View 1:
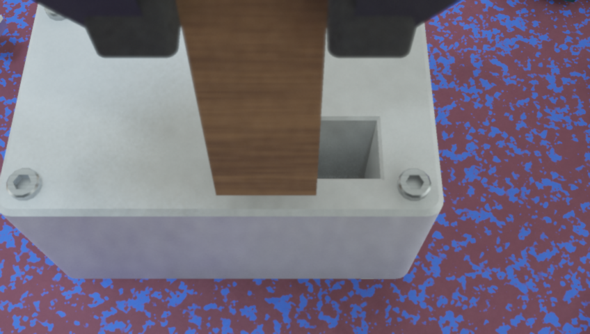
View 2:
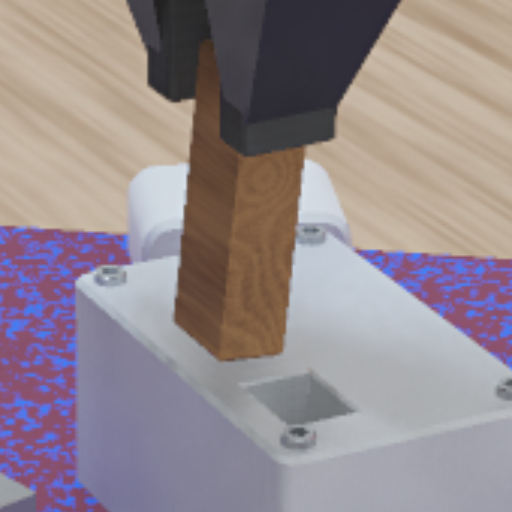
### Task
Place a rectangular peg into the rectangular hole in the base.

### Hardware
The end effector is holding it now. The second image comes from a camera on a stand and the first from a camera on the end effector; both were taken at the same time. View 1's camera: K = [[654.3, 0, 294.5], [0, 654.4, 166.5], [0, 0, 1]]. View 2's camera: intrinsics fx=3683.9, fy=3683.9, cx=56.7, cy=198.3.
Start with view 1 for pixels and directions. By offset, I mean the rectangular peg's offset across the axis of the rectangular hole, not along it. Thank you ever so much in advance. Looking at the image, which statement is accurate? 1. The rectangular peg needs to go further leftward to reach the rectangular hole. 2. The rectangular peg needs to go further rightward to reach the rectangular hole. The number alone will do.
2

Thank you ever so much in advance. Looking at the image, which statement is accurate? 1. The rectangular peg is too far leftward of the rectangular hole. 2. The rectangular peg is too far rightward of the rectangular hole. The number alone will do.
1

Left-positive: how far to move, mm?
-12 mm

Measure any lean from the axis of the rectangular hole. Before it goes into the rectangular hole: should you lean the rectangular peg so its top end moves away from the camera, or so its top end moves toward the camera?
toward

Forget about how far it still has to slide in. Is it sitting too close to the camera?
Yes

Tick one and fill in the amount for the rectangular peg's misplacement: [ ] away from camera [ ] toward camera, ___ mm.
Toward camera, 8 mm

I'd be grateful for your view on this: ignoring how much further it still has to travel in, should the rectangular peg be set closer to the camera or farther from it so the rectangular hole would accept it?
farther
